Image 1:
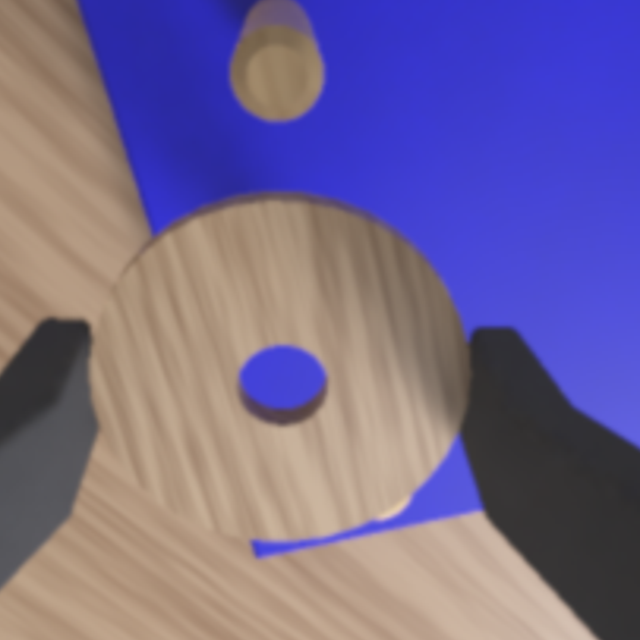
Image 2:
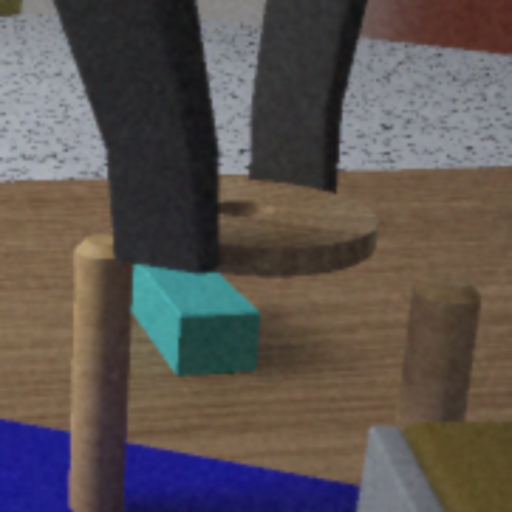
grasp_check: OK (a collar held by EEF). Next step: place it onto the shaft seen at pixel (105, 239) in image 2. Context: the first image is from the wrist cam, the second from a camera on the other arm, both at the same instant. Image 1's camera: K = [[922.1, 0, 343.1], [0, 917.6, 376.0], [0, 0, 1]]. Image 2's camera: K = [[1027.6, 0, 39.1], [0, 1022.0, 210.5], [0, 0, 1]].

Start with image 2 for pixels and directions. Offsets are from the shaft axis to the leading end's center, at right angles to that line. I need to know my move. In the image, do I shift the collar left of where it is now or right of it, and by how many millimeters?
Left of it, 22 mm
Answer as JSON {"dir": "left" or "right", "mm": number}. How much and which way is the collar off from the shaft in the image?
{"dir": "right", "mm": 22}
